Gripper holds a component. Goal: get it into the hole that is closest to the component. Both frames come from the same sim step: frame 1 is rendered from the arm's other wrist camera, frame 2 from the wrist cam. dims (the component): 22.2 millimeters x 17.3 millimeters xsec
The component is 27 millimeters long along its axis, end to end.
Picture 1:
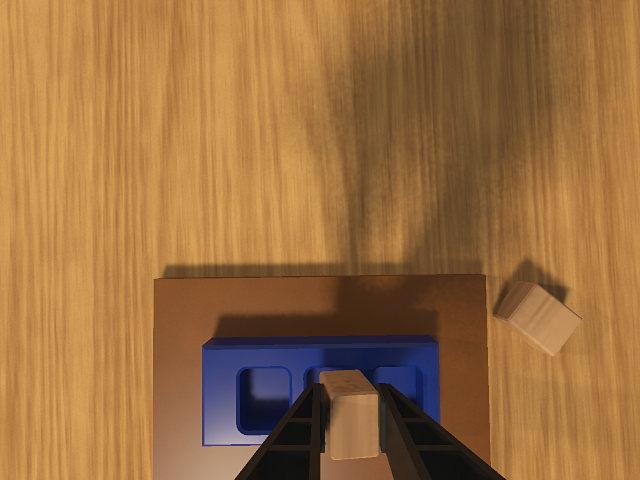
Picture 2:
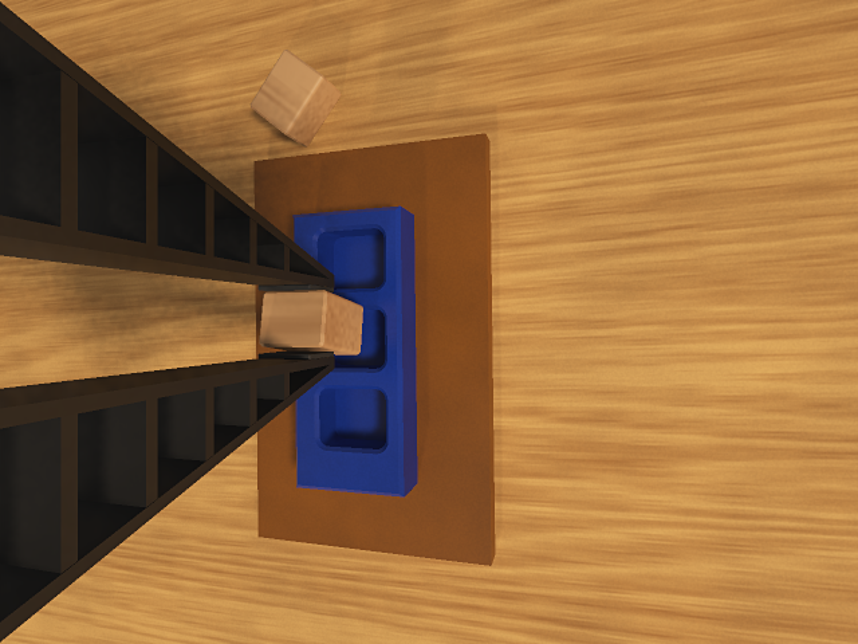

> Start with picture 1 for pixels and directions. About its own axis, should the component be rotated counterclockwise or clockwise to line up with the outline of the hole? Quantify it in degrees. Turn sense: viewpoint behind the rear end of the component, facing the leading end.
1 degree counterclockwise
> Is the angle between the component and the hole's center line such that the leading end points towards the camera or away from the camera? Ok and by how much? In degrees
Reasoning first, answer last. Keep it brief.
Leading end at [340, 397]
20 mm back along its center line: [351, 417]
If it were straight, that would be at [343, 419]
The difference has a component of 0.1 px towards the camera
At about 2.85 px/mm, that's 0.1 / 2.85 = 0.0 mm
Its rear end leans asin(0.0 / 20) = 0° that way
Answer: 0 degrees
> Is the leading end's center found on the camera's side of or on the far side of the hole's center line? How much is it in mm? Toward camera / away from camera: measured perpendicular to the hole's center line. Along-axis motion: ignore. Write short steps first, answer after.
Picture 1: leading end at [340, 397], hole at [331, 399]
Picture 2: leading end at [333, 329], hole at [349, 338]
Let g be the gap along the axis, d the offset away from picture 1's camera, and s the offset to the right in picture 1
s ≈ 3.6 mm
In picture 1 it looks -0.7 mm out along the axis: 0.36 g + 0.93 d - 0.03 s = -0.7
In picture 2 it looks 5.2 mm out along the axis: 0.43 g - 0.9 d + 0.03 s = 5.2
Solving: g = 5.8 mm, d = -2.9 mm
Answer: 2.9 mm to the camera's side
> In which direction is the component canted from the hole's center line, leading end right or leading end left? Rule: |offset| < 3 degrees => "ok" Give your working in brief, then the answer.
Leading end at [340, 397]
20 mm back along its center line: [351, 417]
If it were straight, that would be at [343, 419]
The difference has a component of 8.3 px right
At about 2.81 px/mm, that's 8.3 / 2.81 = 3.0 mm
Its rear end leans asin(3.0 / 20) = 9° that way, so its leading end points left
Answer: Left
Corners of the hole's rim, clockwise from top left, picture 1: [306, 368], [356, 368], [357, 430], [306, 431]
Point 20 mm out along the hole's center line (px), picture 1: [333, 420]
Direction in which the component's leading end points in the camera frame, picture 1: [-0.15, 0.05, 0.99]
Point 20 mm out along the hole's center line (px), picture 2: [322, 340]
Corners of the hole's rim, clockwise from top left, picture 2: [316, 309], [383, 308], [384, 369], [317, 368]
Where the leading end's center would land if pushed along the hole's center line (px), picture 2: [341, 329]
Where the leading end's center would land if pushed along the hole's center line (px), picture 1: [339, 392]
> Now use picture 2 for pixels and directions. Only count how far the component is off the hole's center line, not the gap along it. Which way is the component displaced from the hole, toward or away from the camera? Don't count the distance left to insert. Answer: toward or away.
away
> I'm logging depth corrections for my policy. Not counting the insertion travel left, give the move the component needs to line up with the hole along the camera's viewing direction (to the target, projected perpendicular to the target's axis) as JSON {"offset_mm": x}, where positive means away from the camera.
{"offset_mm": -3.0}
